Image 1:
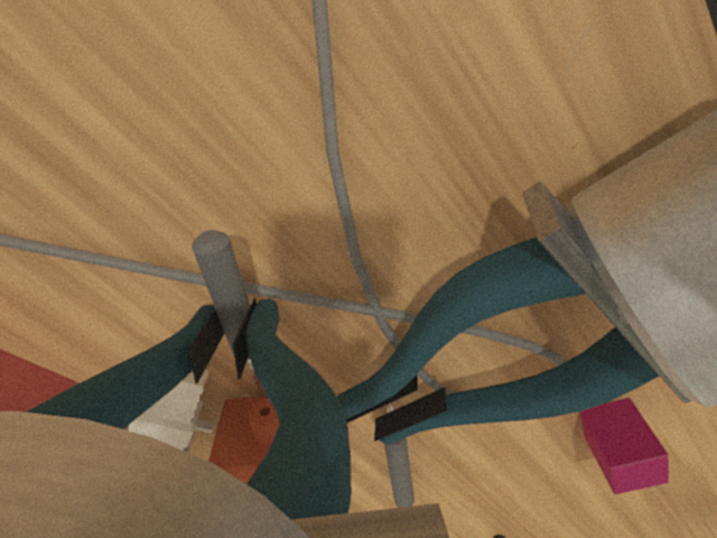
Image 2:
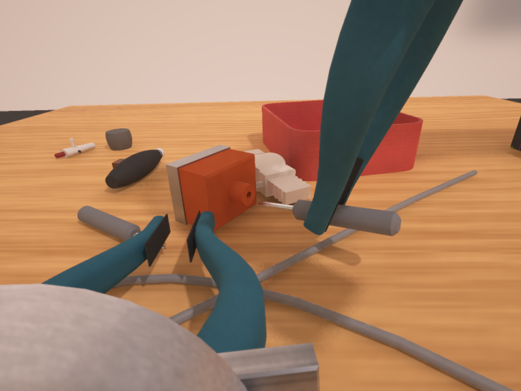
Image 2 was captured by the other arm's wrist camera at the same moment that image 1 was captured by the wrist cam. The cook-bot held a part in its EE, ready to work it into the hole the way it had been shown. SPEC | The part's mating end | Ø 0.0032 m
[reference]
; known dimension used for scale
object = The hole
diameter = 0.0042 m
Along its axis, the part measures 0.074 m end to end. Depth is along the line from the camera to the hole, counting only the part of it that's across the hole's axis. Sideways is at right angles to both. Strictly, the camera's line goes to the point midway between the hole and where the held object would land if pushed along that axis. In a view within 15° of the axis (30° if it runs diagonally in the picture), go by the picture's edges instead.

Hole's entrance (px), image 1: [265, 411]
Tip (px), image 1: [263, 393]
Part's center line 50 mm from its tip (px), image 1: [230, 298]
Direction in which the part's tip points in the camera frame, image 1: [0.07, 0.75, 0.65]
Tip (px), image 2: [257, 203]
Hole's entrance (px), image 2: [248, 195]
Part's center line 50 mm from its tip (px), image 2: [343, 216]
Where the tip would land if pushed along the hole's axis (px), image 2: [249, 200]
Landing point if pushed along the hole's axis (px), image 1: [266, 404]

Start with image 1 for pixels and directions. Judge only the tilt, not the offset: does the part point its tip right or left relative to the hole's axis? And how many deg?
Right, 3 degrees

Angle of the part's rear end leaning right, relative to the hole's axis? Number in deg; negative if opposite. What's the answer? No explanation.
-3

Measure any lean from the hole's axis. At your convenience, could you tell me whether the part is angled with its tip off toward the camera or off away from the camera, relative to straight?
Away

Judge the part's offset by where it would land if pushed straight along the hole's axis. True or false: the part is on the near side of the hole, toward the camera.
False

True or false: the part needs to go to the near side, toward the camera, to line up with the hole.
True

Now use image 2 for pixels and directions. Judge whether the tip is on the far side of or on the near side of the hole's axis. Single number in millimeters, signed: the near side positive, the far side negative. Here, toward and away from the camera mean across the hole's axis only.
-2.0

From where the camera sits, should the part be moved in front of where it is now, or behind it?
in front

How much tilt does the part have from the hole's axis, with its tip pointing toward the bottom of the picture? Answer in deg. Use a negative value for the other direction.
7
